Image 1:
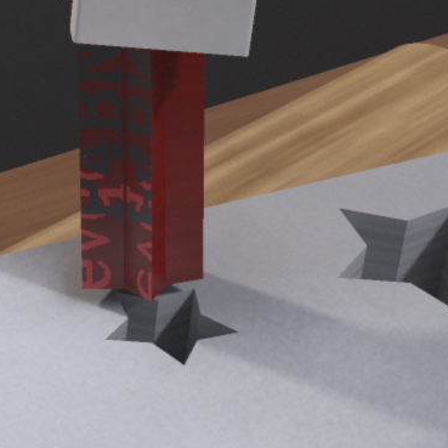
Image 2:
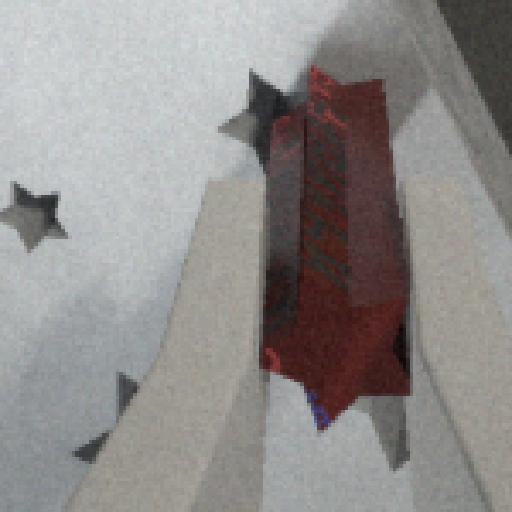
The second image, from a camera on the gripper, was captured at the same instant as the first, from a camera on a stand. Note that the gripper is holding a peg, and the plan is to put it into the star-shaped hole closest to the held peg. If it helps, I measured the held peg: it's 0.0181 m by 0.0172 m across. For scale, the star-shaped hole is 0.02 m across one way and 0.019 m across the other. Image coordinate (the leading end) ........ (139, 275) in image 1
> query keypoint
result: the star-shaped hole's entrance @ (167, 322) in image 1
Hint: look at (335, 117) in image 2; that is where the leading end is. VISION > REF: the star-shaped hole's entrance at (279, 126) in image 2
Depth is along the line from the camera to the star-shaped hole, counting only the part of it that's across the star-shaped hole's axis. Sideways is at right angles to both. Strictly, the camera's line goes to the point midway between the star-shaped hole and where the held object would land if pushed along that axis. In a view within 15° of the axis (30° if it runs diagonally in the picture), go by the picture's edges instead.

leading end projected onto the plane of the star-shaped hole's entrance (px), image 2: (337, 111)
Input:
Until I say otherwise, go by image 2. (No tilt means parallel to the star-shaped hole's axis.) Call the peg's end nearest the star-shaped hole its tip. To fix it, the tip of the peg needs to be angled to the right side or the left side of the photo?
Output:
It needs to be angled to the right side.
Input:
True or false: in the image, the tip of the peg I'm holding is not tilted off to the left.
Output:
False
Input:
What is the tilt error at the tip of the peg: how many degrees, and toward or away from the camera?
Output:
8° away from the camera
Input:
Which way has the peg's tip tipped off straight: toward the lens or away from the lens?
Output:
Away from the lens, by 8°.
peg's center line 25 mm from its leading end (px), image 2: (336, 195)
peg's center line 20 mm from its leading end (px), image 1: (138, 148)
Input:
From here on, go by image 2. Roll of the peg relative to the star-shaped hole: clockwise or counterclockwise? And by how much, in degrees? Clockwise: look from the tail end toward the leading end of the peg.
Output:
2° clockwise
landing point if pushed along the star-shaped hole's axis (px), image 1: (138, 286)
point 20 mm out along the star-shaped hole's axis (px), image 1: (181, 206)
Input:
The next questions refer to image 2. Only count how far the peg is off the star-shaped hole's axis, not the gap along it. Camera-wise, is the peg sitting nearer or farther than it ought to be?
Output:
nearer
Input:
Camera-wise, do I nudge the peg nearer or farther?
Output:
farther
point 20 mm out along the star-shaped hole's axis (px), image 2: (247, 196)
